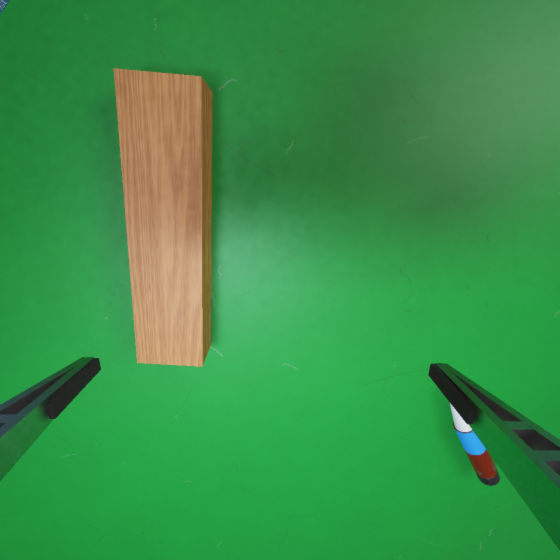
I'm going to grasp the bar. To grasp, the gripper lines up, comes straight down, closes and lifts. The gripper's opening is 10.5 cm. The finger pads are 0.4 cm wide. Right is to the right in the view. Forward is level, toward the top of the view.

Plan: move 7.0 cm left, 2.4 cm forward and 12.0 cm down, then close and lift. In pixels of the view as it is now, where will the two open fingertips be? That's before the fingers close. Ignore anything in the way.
(88, 230) and (246, 234)

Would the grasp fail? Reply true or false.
false
